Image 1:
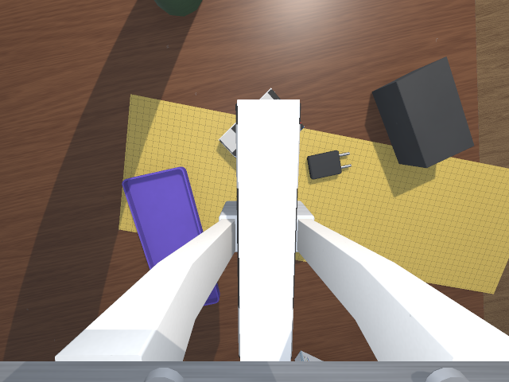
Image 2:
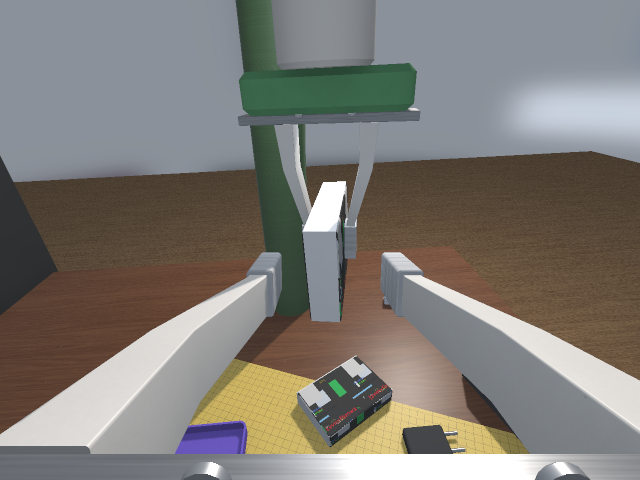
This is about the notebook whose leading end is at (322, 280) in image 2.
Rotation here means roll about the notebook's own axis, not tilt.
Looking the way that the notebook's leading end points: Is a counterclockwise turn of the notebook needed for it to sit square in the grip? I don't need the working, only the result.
Yes
